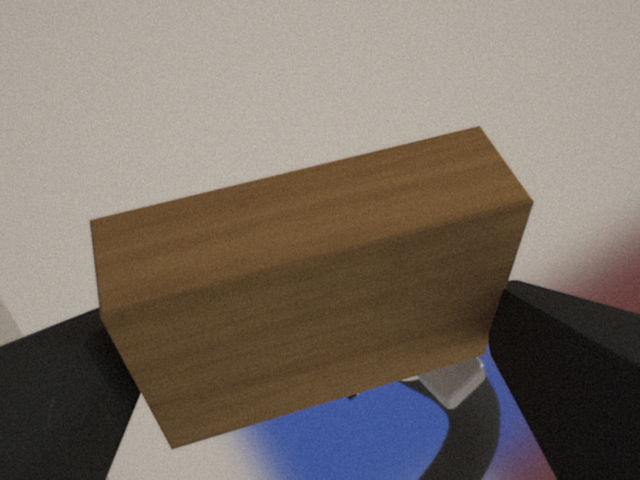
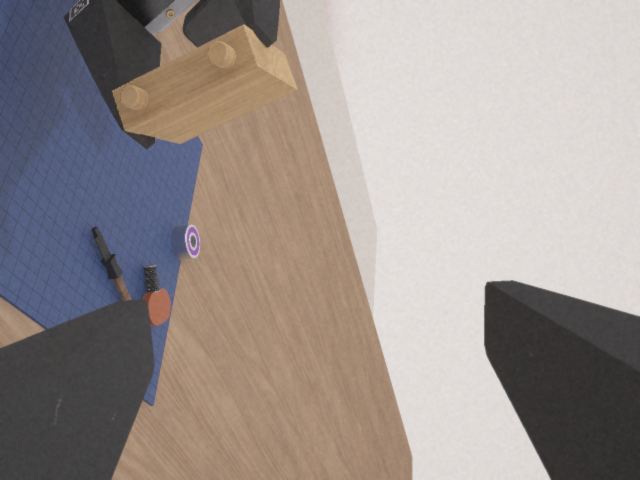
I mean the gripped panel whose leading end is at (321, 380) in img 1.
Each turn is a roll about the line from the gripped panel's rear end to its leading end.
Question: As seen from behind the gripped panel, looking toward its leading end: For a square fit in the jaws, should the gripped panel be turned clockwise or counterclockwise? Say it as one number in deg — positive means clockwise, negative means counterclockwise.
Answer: 15
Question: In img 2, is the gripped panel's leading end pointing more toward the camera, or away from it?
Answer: Toward
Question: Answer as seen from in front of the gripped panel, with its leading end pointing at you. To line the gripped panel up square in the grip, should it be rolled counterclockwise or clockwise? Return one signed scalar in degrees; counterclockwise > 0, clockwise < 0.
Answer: 15
